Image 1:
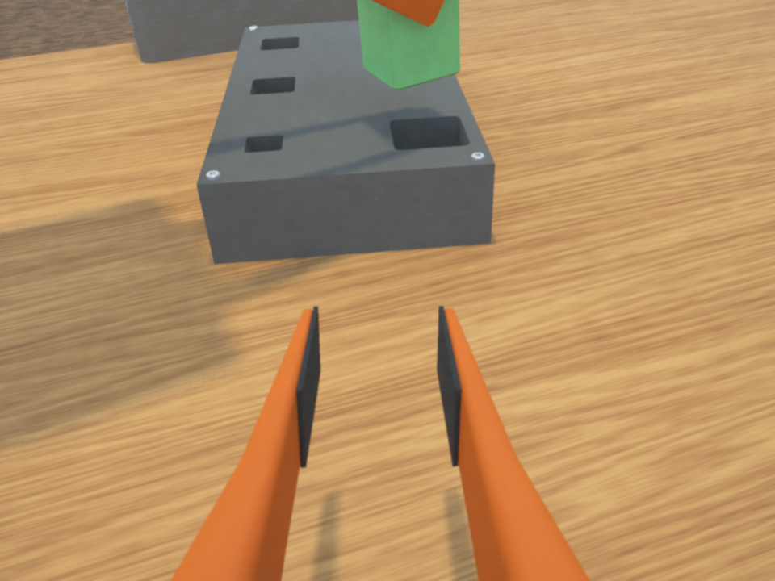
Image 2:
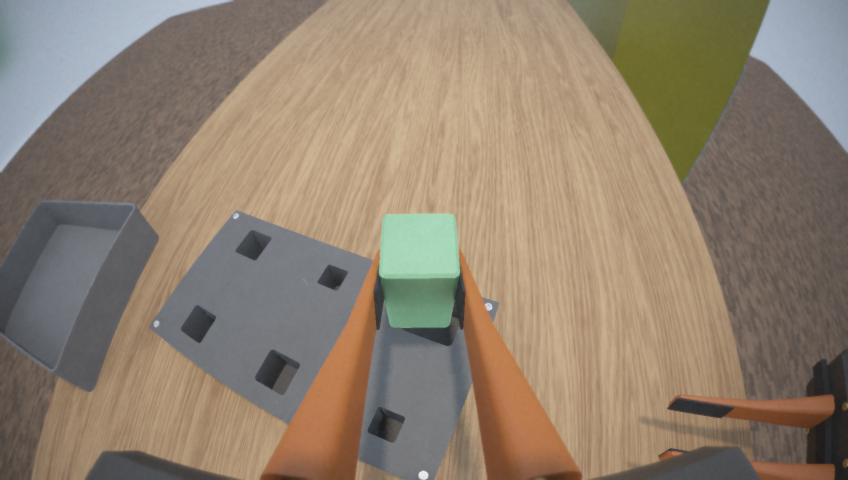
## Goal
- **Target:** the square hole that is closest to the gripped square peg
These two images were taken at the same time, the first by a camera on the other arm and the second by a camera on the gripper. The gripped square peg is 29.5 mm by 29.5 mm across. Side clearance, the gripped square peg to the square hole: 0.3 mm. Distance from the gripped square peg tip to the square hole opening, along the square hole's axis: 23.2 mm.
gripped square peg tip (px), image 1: [411, 71]
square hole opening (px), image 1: [428, 132]
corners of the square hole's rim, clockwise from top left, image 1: [388, 120], [459, 115], [471, 145], [394, 150]
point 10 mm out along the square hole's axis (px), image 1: [428, 108]
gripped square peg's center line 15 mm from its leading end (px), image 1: [409, 33]
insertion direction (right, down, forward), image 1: [0.04, 0.81, 0.59]
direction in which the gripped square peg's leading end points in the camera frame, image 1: [0.08, 0.78, 0.62]
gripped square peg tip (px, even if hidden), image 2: [419, 301]
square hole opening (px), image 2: [434, 315]
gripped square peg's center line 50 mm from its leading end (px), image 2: [419, 247]
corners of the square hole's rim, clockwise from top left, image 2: [420, 285], [468, 301], [450, 347], [399, 328]
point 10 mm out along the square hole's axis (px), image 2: [435, 307]
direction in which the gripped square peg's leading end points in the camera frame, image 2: [-0.01, 0.56, 0.83]
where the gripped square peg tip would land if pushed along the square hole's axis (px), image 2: [420, 320]
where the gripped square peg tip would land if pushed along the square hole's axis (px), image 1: [412, 126]
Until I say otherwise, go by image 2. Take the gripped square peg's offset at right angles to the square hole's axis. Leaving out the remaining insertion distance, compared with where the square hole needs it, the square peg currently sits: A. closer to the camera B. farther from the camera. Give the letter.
A
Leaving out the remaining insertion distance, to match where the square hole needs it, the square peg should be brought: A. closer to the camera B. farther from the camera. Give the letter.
B
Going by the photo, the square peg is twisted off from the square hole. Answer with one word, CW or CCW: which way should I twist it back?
CW
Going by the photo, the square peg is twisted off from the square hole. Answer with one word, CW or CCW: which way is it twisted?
CCW
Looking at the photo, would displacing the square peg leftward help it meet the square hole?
No
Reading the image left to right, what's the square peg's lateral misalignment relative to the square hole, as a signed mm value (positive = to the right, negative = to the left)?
-8.1 mm
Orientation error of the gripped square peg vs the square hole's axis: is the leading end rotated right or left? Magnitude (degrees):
left, 0.8°
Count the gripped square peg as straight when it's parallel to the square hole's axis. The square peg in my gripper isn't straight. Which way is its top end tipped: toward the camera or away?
Toward the camera.
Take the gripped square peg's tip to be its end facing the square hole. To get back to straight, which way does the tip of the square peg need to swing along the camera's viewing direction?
Toward the camera
